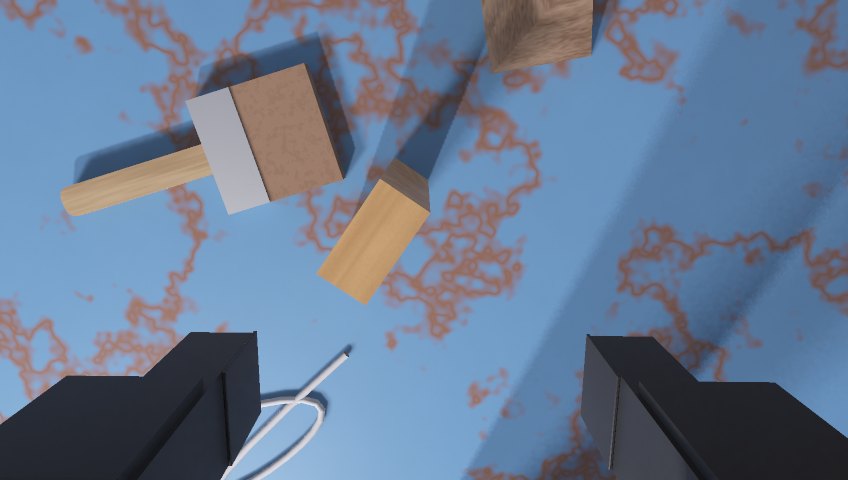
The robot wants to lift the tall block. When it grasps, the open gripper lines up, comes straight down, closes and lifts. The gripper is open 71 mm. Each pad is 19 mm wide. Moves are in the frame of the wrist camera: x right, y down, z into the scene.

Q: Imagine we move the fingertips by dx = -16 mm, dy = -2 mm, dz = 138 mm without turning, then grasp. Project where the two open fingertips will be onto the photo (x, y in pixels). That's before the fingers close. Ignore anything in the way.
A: (310, 298) and (465, 299)

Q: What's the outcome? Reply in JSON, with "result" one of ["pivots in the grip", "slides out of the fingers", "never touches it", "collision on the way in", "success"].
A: {"result": "slides out of the fingers"}
